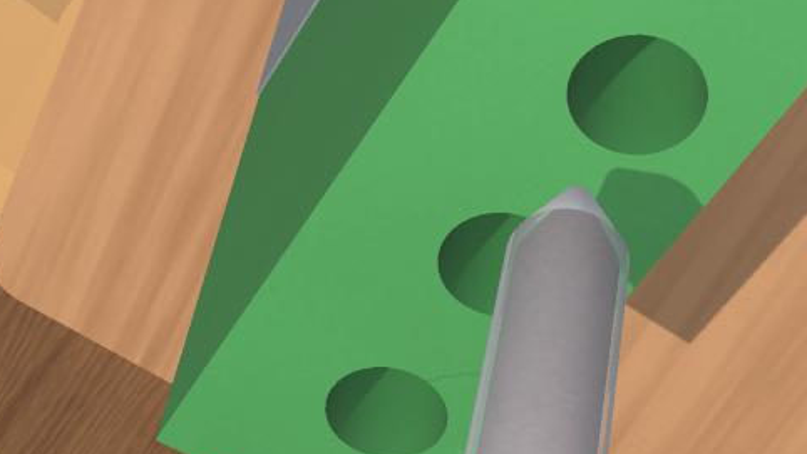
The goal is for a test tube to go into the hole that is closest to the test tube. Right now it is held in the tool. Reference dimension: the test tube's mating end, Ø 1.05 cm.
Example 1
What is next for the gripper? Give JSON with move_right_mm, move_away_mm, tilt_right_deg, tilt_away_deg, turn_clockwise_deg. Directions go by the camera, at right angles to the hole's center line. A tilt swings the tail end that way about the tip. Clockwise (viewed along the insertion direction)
{"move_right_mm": 4.9, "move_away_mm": -3.9, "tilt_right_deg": 3, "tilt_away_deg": 2, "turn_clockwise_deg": 0}
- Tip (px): (577, 198)
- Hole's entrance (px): (637, 96)
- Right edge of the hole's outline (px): (707, 99)
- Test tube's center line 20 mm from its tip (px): (555, 336)
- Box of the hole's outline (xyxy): [567, 34, 707, 154]
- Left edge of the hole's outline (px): (566, 92)
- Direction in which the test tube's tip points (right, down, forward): [0.09, -0.62, 0.78]
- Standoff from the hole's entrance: 10.8 mm
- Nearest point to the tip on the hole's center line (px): (635, 163)
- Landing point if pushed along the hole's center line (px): (581, 129)
